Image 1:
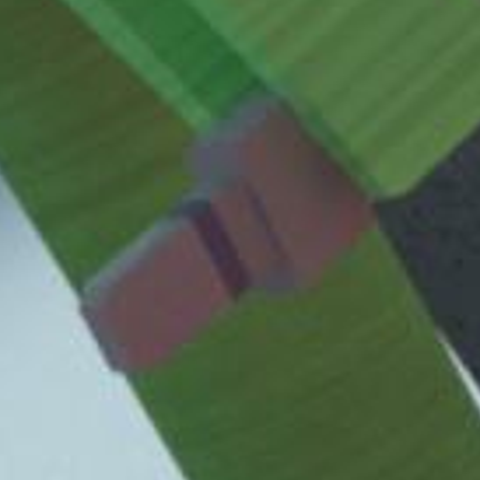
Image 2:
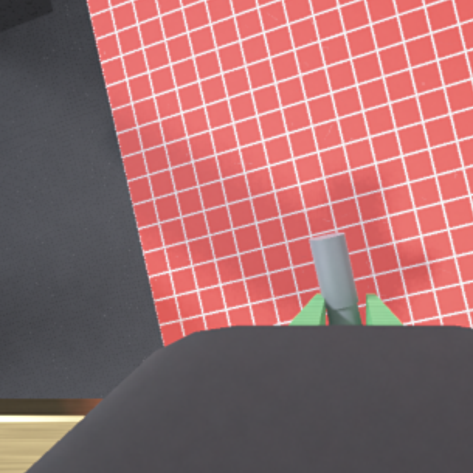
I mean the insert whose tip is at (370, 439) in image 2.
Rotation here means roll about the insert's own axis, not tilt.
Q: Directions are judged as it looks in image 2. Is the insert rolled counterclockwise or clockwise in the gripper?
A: counterclockwise

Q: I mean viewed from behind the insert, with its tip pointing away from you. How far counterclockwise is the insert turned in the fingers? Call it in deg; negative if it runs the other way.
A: +17.8

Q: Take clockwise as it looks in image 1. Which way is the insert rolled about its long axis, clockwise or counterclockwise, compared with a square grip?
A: clockwise

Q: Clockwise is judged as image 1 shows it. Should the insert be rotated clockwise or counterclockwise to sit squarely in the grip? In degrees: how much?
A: counterclockwise, 17.8°
